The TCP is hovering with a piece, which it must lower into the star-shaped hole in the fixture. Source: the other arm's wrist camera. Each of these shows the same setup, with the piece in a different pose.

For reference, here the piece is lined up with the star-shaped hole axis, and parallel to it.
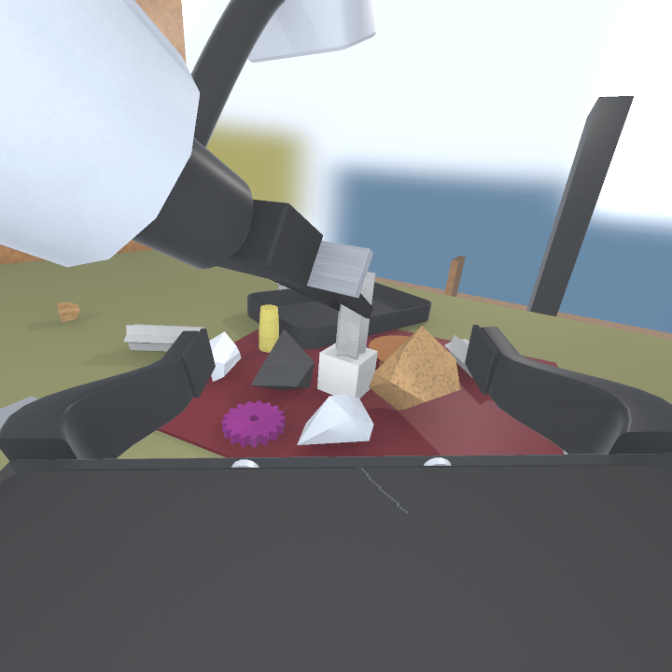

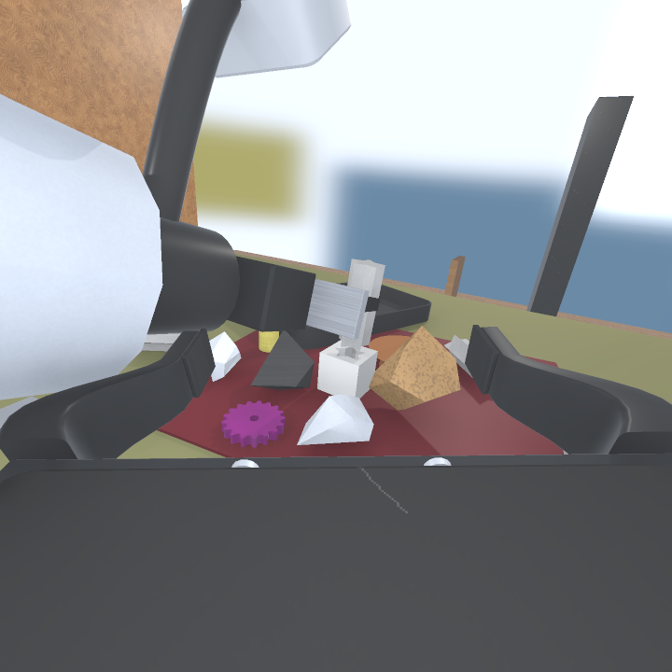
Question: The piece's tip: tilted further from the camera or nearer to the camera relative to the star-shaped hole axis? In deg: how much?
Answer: 1° further
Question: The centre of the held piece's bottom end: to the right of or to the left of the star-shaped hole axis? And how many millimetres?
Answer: 2.3 mm right
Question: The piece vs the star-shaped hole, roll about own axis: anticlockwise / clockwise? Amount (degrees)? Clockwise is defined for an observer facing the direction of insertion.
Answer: 0°
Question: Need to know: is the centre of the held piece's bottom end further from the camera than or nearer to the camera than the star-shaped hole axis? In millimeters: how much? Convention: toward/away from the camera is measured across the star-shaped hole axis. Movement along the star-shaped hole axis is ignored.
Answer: 1.2 mm nearer
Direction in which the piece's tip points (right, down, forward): [-0.14, 0.90, 0.41]
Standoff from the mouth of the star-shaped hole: 9.0 mm

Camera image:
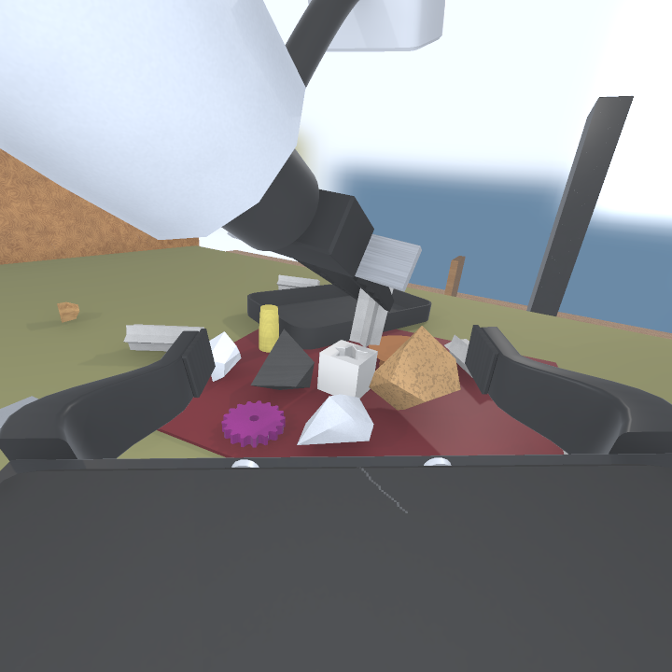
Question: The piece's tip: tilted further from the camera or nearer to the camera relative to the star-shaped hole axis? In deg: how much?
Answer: 1° further
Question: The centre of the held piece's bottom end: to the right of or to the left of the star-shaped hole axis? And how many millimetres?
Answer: 12.1 mm right
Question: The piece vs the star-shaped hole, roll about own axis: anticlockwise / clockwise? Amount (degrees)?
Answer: 24° clockwise
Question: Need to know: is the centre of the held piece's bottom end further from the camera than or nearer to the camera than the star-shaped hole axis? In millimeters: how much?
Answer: 14.4 mm further
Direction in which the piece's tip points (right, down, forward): [-0.17, 0.90, 0.41]
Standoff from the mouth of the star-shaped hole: 6.2 mm

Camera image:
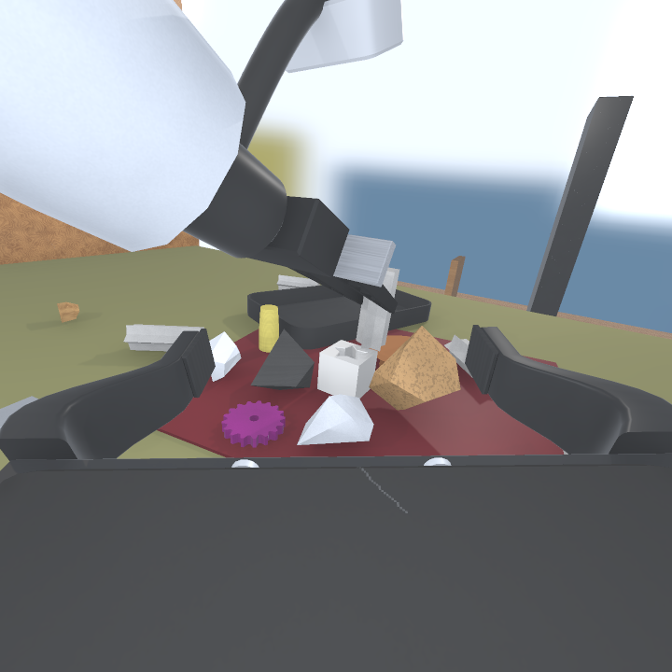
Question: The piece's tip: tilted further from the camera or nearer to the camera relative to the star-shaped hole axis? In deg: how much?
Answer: 1° further
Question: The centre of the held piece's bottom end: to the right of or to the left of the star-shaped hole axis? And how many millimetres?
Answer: 18.2 mm right
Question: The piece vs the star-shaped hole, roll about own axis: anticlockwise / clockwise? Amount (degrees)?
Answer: 7° anticlockwise
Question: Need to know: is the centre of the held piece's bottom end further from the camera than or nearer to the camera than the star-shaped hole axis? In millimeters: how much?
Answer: 15.0 mm further
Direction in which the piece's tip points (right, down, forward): [-0.12, 0.91, 0.39]
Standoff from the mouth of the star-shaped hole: 3.0 mm

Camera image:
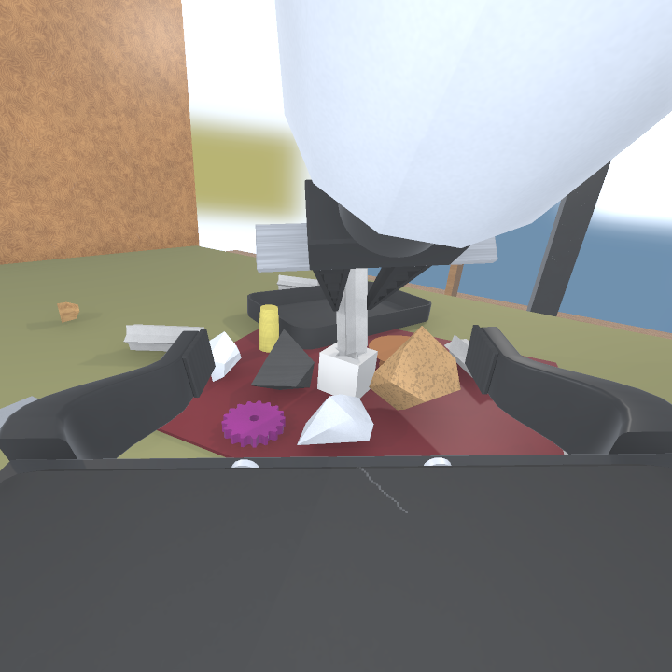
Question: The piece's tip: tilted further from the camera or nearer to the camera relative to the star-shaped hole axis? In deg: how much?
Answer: 3° nearer
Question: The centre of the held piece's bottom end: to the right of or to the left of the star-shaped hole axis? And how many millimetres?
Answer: 3.6 mm right
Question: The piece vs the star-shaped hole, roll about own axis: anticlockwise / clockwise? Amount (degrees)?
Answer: 23° anticlockwise
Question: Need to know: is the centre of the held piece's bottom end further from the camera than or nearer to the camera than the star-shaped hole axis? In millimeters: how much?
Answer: 1.9 mm nearer
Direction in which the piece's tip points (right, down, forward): [0.03, 0.95, 0.32]
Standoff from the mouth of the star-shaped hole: 4.4 mm
